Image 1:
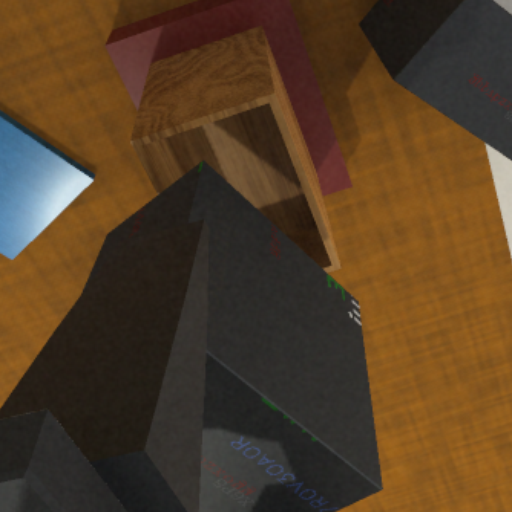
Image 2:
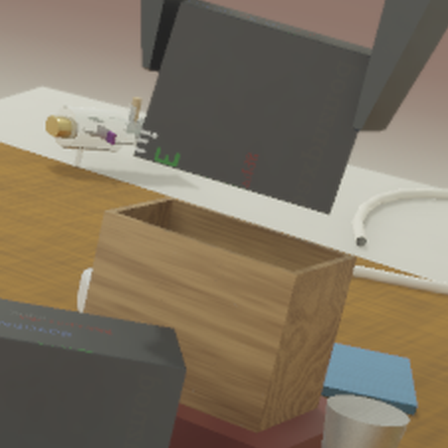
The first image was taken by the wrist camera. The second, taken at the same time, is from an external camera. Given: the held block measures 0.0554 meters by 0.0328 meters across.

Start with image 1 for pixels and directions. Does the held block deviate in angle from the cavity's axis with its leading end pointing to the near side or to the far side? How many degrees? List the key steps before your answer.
If it were straight, the held block would be seen about 44° from end-on
It's seen about 44° from end-on
Its back end leans 44 - 44 = 0°
Answer: 0 deg

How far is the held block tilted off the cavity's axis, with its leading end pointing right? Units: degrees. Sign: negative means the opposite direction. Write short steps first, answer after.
Leading end at (235, 267)
30 mm back along its center line: (221, 380)
If it were straight, that would be at (239, 380)
The difference has a component of 17.9 px left
At about 5.06 px/mm, that's 17.9 / 5.06 = 3.5 mm
Its back end leans asin(3.5 / 30) = 7° that way, so its leading end points right
Answer: 7

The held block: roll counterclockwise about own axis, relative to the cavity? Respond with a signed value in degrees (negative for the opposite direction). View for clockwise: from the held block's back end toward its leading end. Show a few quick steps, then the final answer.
Across its leading end, its midline runs from (153, 197) to (308, 330)
Matched to the cavity, that would run from (194, 178) to (270, 345)
So it's rolled about 23° counterclockwise
Answer: 23

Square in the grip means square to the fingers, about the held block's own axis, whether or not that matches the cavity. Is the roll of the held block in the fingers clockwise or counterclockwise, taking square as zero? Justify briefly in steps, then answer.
Across its leading end, its midline runs from (153, 197) to (308, 330)
Square in the fingers, that would run from (194, 178) to (270, 345)
So it's rolled about 24° counterclockwise
Answer: Counterclockwise

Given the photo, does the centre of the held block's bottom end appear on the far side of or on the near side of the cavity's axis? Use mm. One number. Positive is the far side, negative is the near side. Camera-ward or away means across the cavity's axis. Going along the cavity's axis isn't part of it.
6.0
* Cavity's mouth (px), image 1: (243, 209)
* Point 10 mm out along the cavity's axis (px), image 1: (244, 235)
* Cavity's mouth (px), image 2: (230, 233)
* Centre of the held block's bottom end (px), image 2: (234, 178)
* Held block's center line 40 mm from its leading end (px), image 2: (279, 38)
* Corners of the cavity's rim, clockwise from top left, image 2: (114, 212), (173, 199), (347, 255), (292, 271)
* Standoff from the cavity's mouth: 14.2 mm
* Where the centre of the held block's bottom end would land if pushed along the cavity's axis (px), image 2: (222, 226)
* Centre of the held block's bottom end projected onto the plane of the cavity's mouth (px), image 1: (233, 228)

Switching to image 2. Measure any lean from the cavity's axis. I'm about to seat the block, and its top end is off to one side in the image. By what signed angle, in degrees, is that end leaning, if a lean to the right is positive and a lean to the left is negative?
5°
